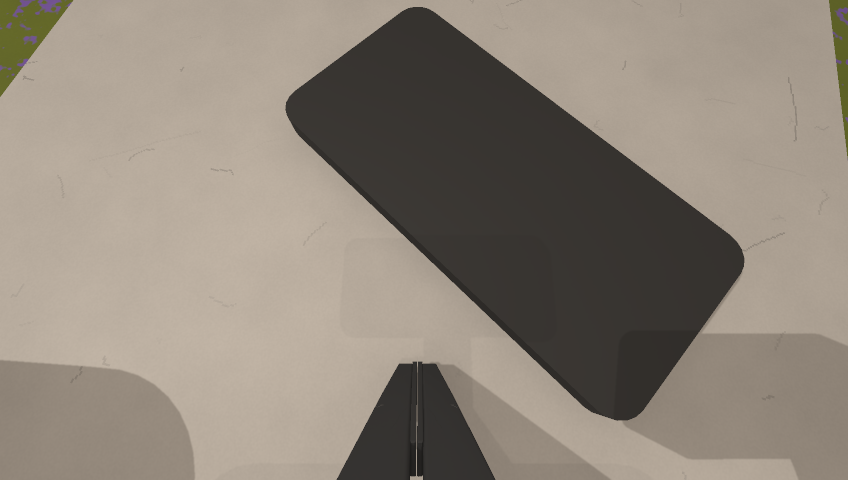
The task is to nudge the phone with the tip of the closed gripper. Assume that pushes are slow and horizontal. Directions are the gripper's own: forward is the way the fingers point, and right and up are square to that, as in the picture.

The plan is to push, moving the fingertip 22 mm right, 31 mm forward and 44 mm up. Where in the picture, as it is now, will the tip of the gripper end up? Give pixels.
(481, 212)

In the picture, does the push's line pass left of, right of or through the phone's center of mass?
Through it

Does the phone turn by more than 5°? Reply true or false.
false
